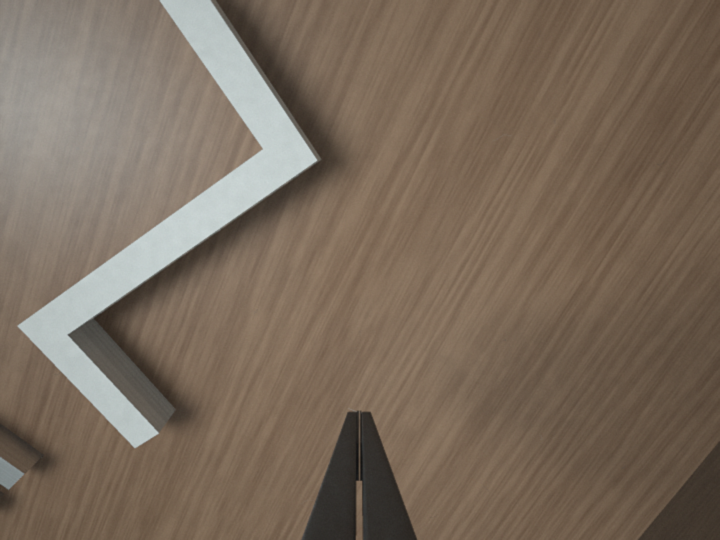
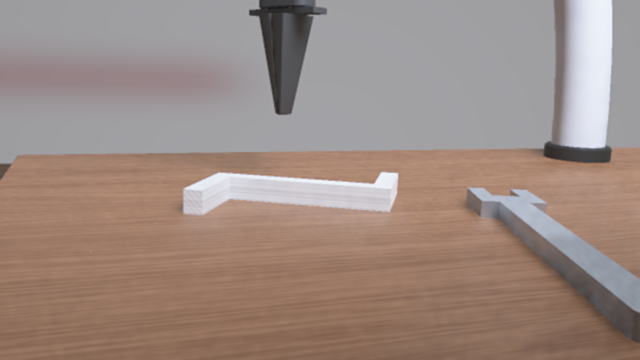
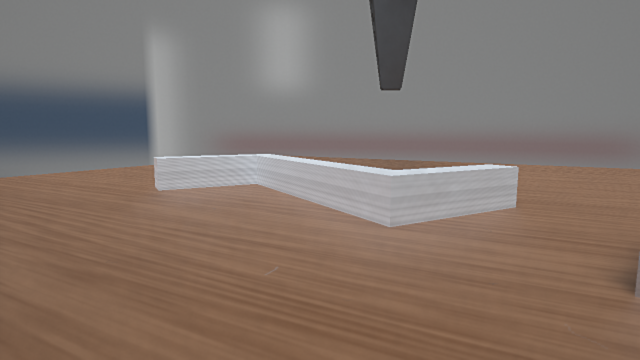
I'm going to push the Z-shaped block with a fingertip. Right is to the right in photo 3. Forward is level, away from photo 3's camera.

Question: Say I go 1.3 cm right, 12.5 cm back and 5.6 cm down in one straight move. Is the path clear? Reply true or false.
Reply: false
